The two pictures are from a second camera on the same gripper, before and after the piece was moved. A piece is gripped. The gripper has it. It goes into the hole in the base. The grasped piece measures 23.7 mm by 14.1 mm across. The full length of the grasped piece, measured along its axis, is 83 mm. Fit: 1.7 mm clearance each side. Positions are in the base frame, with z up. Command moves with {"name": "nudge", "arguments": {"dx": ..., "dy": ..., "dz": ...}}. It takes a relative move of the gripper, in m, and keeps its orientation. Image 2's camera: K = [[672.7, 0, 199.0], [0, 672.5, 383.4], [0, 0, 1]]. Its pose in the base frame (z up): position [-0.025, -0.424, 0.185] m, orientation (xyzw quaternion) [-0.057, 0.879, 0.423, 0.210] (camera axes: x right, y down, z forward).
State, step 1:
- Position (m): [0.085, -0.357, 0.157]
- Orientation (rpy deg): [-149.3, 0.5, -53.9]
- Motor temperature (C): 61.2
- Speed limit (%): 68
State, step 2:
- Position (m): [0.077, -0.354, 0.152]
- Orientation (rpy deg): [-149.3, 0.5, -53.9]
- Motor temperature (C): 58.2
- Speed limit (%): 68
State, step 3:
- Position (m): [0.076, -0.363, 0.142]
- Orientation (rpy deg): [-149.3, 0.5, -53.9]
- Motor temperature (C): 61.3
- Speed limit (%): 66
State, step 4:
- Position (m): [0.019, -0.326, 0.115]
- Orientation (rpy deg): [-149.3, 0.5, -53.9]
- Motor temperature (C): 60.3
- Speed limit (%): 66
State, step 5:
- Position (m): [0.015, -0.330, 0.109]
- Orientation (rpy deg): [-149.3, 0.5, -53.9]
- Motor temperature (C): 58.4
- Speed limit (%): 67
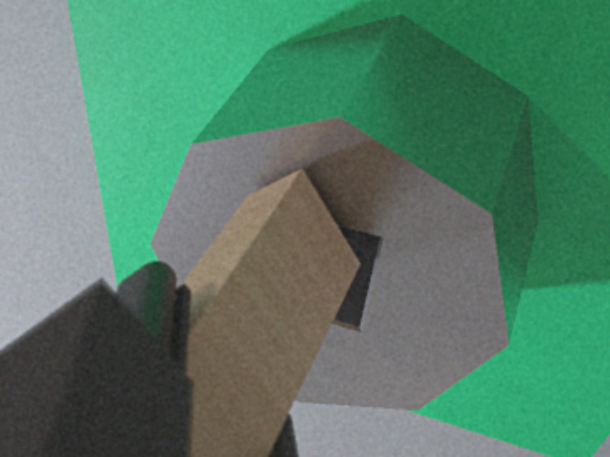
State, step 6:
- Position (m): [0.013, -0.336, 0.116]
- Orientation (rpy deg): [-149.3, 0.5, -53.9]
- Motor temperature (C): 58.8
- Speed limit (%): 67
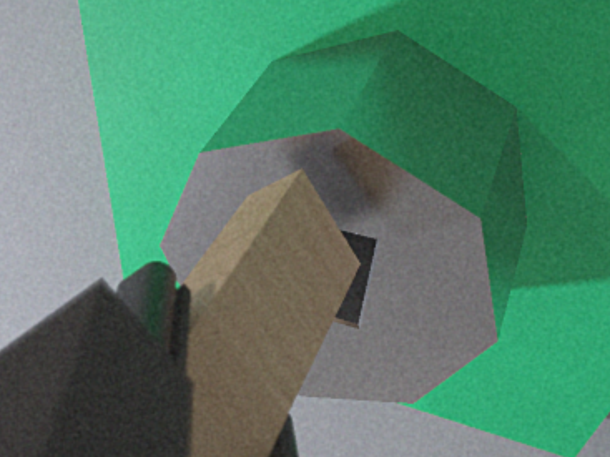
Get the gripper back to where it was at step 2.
{"name": "nudge", "arguments": {"dx": 0.064, "dy": -0.018, "dz": 0.036}}

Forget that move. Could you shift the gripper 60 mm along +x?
{"name": "nudge", "arguments": {"dx": 0.060, "dy": 0.000, "dz": 0.000}}
